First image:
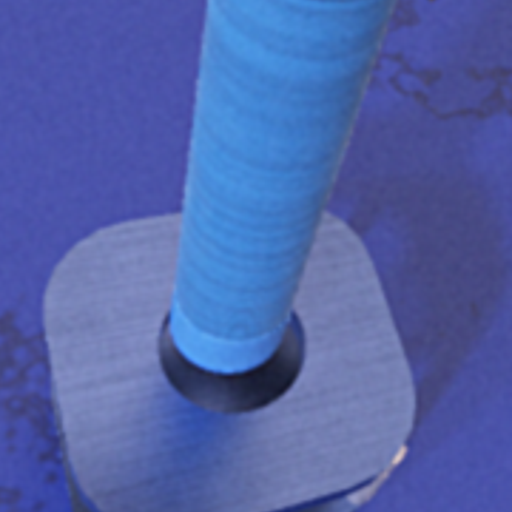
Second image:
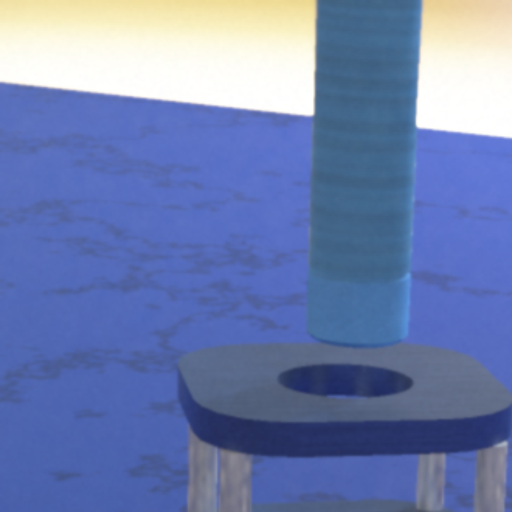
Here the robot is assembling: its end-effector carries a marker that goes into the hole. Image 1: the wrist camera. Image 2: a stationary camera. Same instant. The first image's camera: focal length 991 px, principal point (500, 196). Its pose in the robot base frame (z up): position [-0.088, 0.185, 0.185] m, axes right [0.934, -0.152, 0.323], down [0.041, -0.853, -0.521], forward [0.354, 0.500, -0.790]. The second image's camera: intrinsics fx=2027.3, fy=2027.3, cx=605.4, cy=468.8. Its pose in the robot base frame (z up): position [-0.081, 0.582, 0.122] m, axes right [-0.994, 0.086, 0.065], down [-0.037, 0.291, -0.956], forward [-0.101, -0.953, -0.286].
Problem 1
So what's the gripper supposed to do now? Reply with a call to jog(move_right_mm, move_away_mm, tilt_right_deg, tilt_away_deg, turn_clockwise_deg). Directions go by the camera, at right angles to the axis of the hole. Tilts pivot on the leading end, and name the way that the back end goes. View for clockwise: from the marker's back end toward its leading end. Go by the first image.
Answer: jog(1.7, 0.1, 1, 0, 0)
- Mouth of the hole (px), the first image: (233, 344)
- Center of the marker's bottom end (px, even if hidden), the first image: (228, 322)
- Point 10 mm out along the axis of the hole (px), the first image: (241, 317)
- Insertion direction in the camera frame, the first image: [-0.32, 0.52, 0.79]
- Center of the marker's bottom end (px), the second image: (356, 337)
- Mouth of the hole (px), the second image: (345, 380)
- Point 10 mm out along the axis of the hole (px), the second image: (347, 322)
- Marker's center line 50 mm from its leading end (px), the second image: (368, 32)
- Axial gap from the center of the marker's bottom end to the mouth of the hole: 8 mm
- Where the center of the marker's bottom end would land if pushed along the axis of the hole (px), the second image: (355, 381)
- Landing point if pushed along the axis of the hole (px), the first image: (222, 342)
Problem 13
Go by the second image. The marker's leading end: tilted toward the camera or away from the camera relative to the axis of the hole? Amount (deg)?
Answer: Away, 0.6 deg
